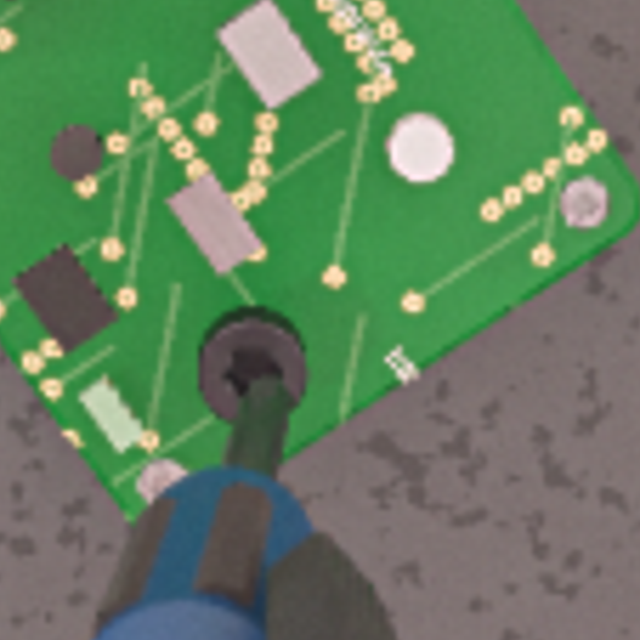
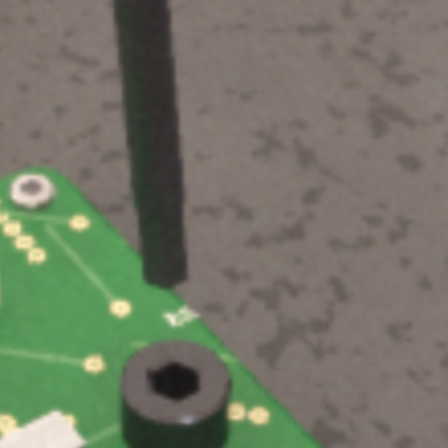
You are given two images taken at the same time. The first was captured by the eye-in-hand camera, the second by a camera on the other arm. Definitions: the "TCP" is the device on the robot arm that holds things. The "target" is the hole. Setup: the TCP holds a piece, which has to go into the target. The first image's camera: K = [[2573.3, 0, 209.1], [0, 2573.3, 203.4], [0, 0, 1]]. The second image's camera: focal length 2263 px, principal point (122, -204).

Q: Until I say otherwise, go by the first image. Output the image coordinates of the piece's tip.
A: (267, 399)
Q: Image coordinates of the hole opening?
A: (252, 375)
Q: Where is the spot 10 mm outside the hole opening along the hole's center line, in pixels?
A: (252, 403)
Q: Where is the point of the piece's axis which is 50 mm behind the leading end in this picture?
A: (231, 536)
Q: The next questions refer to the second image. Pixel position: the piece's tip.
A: (165, 273)
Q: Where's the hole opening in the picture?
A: (175, 377)
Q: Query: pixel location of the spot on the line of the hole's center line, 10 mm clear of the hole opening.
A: (176, 303)
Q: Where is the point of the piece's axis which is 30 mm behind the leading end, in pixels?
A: (144, 37)
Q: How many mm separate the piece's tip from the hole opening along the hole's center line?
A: 12.6 mm
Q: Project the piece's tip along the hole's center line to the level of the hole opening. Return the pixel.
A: (165, 367)
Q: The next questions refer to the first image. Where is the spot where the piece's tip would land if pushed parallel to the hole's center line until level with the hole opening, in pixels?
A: (266, 365)
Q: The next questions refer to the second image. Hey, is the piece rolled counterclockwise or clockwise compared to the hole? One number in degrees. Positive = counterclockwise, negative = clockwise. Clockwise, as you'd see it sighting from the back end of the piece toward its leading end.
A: 0
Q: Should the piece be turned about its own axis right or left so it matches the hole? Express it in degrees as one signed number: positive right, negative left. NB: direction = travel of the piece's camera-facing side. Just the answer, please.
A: 0
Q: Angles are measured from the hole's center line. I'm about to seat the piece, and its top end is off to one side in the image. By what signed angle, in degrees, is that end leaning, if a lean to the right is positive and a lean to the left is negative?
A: -4°
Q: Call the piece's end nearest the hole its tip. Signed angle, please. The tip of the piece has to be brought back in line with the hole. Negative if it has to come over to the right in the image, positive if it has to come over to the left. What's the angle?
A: 4°
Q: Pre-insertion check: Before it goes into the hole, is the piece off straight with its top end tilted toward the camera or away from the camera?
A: Its top end is tilted 4° toward the camera.
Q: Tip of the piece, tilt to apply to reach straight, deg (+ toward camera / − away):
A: 4°
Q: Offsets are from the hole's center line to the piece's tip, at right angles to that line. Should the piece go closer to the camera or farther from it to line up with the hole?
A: Closer
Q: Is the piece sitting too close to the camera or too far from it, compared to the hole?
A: Too far
